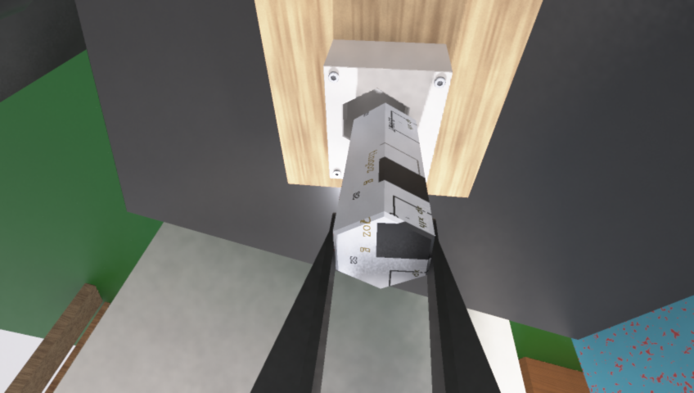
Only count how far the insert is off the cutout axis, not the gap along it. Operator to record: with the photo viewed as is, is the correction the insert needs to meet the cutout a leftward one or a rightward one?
Leftward

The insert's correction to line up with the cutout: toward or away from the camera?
Toward

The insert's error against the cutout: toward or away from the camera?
Away

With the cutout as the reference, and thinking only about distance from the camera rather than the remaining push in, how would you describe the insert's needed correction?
Closer to the camera

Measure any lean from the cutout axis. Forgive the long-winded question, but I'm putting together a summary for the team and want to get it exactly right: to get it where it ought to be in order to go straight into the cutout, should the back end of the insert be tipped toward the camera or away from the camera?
Away

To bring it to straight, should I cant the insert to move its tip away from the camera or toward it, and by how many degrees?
Tip toward the camera, 8°

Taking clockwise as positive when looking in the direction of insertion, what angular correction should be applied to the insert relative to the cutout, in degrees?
3°

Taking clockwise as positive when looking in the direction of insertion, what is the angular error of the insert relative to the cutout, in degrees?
-3°
